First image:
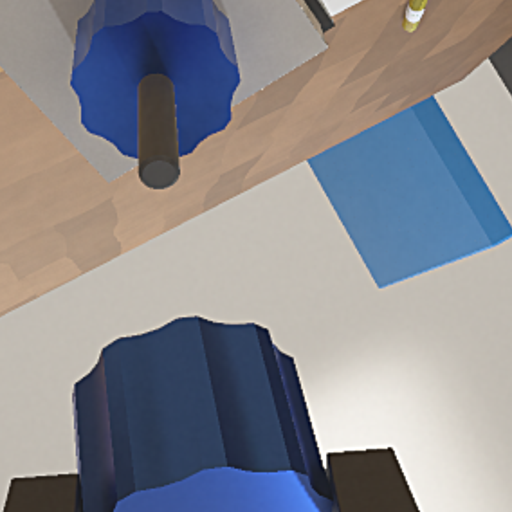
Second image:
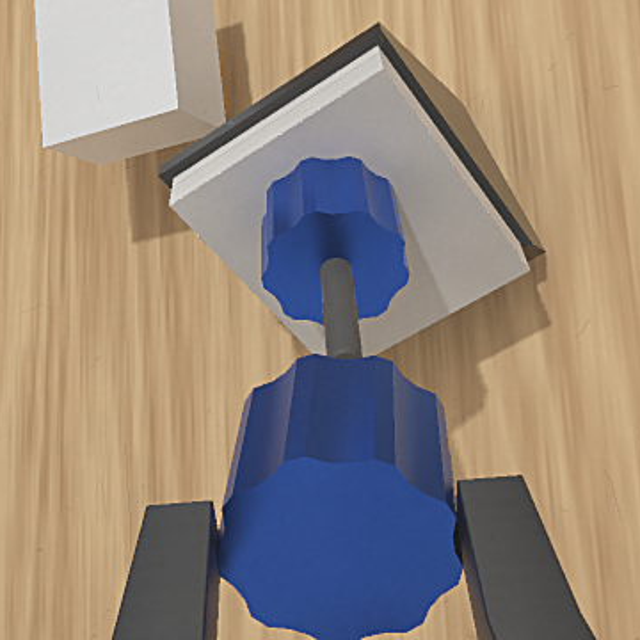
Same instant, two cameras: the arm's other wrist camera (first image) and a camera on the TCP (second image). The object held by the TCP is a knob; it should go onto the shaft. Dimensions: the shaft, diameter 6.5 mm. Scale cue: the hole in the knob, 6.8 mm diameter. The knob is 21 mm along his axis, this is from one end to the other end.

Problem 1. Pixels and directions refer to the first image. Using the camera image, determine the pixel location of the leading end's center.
[184, 386]

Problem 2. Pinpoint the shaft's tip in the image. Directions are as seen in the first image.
[159, 174]

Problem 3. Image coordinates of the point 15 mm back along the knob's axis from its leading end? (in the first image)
[202, 487]

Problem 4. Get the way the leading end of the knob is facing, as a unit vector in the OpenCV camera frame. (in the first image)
[-0.16, -0.66, 0.73]

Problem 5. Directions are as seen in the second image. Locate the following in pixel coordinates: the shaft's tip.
[345, 364]

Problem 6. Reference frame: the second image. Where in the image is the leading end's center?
[343, 440]

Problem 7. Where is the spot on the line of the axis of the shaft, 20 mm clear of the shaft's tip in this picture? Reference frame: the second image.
[353, 450]

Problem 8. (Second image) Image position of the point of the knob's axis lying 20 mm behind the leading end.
[338, 547]

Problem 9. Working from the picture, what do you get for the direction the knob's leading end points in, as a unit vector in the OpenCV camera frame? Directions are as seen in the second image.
[0.04, -0.40, 0.91]

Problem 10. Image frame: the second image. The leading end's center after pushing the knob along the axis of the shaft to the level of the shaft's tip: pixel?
[331, 302]

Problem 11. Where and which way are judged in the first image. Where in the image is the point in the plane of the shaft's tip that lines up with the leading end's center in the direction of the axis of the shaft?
[176, 245]

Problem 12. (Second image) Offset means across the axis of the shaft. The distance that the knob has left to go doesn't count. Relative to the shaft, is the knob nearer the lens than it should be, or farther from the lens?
Nearer

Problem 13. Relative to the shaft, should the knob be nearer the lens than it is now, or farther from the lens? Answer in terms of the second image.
Farther

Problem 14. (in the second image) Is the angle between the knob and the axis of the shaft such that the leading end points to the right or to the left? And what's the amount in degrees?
right, 5 deg

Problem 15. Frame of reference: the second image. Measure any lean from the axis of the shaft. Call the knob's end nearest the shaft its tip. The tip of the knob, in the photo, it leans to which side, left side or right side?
right

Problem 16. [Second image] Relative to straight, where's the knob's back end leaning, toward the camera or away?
It's leaning toward the camera.

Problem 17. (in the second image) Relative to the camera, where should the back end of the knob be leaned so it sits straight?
Away from the camera

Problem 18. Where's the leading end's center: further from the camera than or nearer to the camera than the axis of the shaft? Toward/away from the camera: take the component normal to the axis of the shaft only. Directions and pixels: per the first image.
further

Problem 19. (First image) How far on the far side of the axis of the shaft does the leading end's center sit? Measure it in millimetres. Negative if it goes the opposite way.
14
